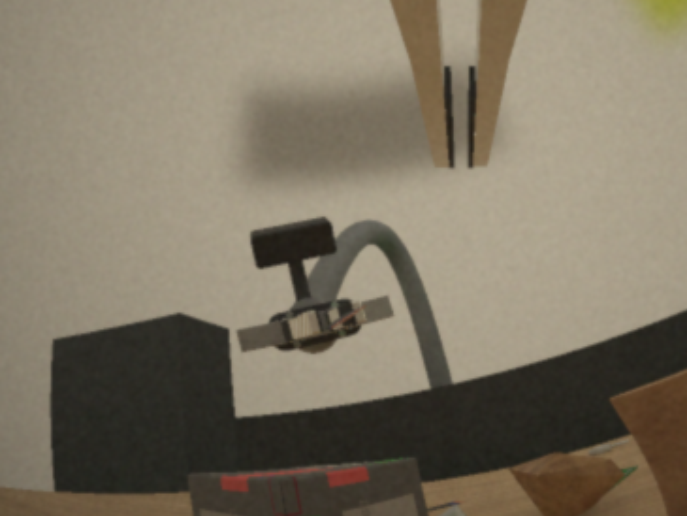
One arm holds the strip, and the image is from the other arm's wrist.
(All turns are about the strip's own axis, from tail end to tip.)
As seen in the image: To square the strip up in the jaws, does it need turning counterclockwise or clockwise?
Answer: clockwise
